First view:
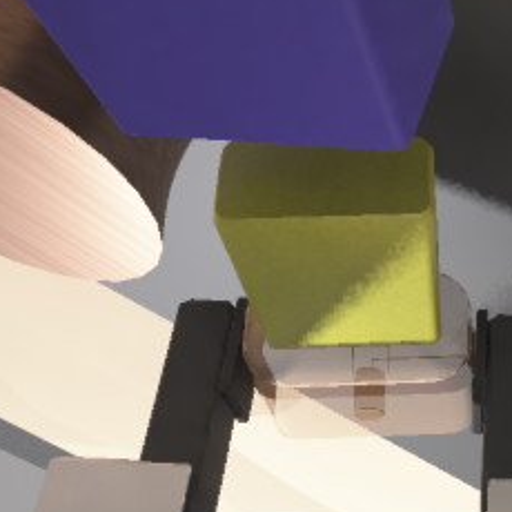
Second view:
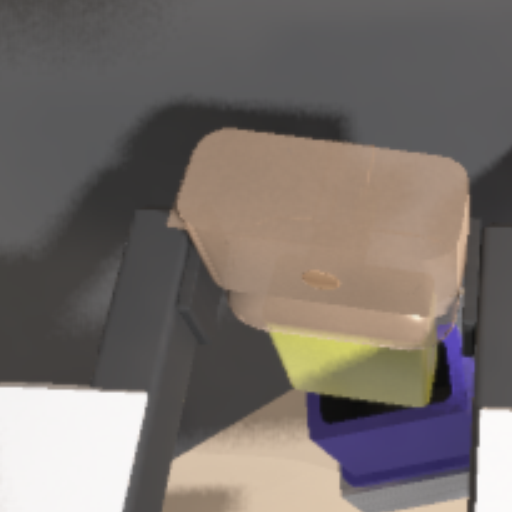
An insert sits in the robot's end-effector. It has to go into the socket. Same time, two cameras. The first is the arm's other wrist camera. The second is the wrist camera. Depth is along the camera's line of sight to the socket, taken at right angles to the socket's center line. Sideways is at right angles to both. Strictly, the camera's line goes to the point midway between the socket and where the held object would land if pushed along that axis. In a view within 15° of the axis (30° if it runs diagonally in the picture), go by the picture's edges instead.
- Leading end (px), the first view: [324, 176]
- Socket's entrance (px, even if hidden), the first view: [288, 75]
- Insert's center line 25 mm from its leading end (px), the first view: [352, 297]
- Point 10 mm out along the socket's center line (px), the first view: [322, 147]
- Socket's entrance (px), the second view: [383, 381]
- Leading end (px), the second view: [365, 369]
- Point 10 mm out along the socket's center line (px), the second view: [369, 362]
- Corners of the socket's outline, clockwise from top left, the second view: [317, 362], [445, 336], [453, 400], [321, 426]
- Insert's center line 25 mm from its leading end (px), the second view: [351, 308]
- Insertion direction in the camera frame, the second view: [0.17, 0.44, 0.88]
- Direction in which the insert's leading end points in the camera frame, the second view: [-0.03, 0.47, 0.88]
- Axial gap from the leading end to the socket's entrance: 12.2 mm
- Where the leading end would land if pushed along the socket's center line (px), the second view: [384, 391]
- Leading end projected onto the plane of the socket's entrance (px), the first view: [282, 90]
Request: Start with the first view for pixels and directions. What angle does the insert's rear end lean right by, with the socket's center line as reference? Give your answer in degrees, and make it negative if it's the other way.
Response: -9.0
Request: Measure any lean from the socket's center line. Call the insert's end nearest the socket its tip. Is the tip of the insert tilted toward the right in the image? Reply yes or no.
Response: yes
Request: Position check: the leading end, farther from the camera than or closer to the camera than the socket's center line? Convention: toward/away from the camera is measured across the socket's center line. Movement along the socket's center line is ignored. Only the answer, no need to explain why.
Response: Closer
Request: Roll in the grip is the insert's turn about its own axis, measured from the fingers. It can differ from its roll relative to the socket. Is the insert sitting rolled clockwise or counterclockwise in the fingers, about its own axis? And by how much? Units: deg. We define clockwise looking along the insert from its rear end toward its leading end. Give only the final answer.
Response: 5.6° clockwise
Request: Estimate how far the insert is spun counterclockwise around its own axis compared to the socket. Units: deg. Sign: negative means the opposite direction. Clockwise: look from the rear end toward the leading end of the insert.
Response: -16.2
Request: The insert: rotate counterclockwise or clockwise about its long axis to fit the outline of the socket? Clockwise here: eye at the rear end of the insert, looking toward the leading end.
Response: Counterclockwise
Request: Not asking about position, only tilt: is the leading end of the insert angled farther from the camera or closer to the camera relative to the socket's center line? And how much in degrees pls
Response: 6.7° closer
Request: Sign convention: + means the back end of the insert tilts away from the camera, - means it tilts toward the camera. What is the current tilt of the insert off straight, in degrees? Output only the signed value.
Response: +6.7
